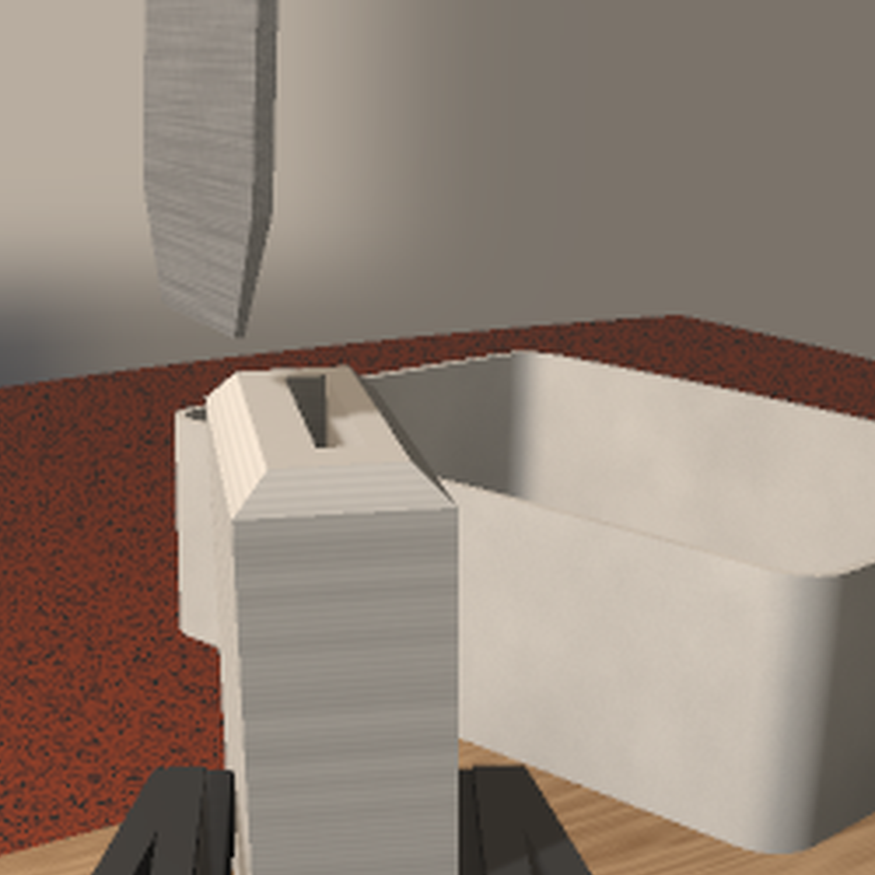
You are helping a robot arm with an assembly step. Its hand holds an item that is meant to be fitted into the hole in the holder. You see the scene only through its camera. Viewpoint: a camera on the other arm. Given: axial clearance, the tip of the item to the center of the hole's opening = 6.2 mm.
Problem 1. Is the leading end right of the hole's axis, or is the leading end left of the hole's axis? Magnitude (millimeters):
Left, 7.5 mm
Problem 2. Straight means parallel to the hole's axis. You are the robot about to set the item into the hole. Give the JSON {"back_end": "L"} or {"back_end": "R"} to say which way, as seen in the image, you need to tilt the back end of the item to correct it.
{"back_end": "L"}
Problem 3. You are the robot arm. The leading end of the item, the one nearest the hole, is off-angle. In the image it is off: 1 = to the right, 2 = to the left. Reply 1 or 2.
2
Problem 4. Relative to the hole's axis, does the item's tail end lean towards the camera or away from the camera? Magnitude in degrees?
0°
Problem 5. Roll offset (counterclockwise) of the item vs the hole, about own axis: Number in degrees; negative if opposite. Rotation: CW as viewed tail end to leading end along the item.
17
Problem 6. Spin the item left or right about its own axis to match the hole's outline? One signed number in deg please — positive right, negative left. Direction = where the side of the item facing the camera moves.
-17
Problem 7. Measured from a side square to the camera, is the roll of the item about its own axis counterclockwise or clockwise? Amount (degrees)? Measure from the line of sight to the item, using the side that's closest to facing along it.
Counterclockwise, 19°
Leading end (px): (201, 319)
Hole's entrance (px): (321, 408)
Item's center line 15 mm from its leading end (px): (204, 86)
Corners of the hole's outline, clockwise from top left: (283, 377), (325, 375), (366, 445), (316, 448)
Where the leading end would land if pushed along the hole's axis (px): (205, 414)
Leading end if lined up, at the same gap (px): (318, 313)
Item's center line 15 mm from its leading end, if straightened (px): (190, 86)
